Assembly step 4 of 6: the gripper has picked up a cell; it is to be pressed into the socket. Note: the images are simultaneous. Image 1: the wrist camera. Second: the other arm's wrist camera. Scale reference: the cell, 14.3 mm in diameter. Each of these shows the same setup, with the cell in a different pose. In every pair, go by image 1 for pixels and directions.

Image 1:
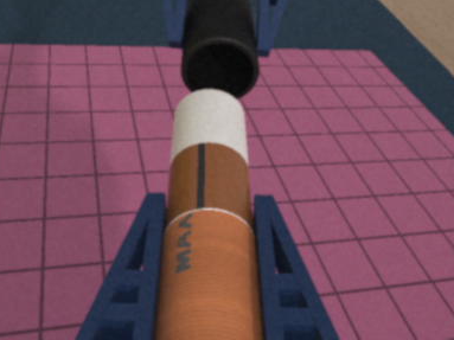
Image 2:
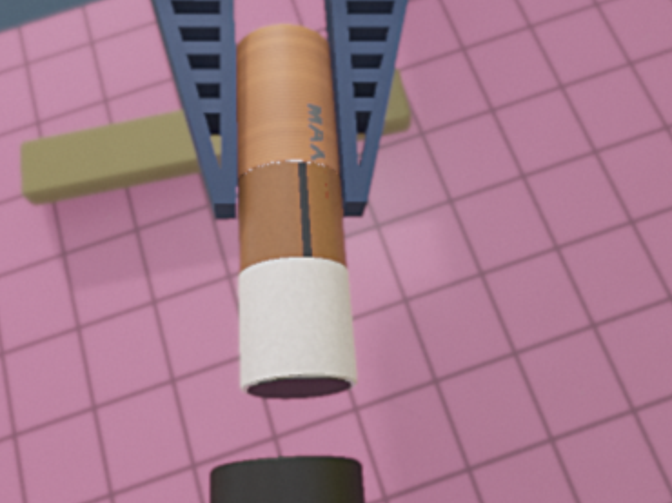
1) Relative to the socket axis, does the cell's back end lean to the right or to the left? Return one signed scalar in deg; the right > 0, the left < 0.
0.0
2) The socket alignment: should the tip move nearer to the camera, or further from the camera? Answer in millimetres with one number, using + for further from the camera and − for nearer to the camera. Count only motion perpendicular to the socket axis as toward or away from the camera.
-4.1
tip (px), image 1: (209, 116)

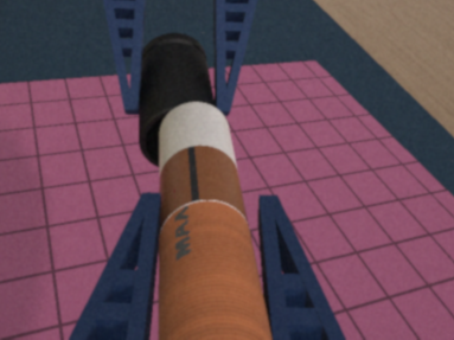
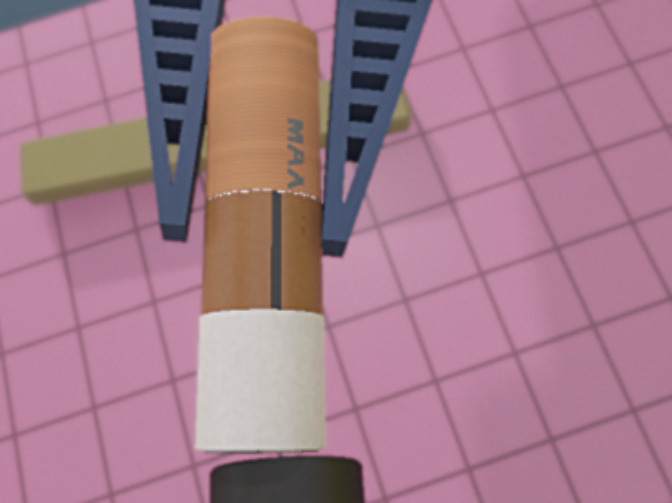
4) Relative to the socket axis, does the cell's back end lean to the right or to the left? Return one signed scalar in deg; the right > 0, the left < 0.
-1.3
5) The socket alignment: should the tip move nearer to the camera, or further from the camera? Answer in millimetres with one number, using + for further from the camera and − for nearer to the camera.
+2.8
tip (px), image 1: (194, 132)

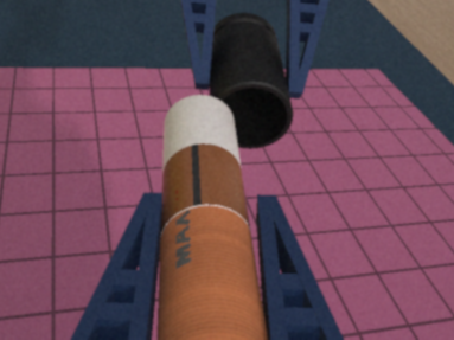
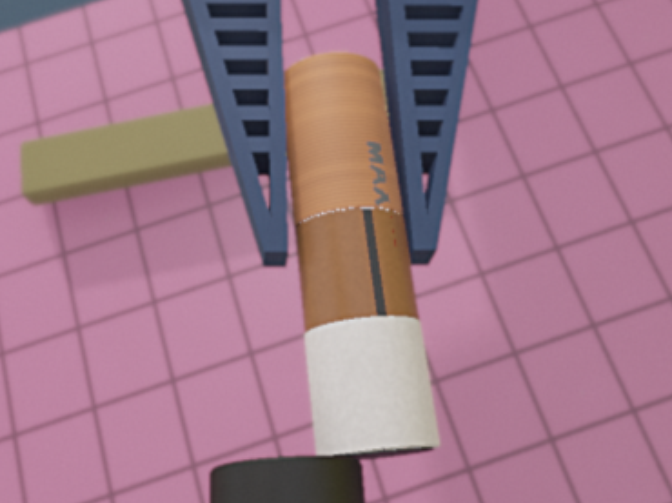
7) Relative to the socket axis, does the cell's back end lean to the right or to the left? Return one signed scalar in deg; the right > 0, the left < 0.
+3.0
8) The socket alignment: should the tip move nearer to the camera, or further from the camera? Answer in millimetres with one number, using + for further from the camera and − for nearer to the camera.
-0.5
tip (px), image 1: (199, 123)

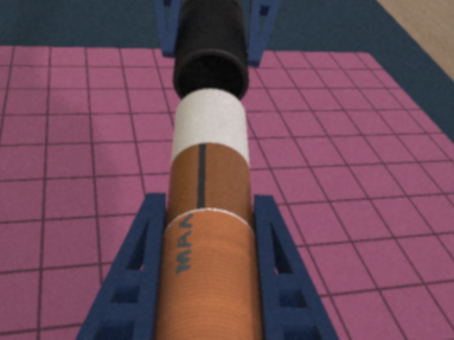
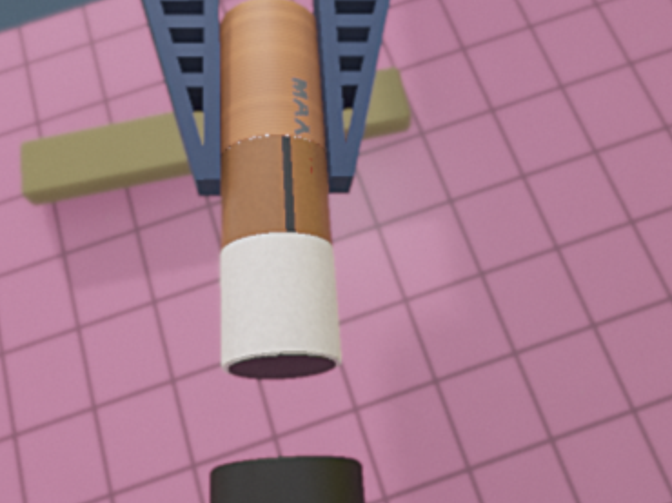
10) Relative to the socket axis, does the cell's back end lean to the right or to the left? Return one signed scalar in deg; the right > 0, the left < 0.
0.0
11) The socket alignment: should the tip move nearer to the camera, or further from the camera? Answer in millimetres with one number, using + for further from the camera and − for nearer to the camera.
0.0
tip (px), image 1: (210, 116)
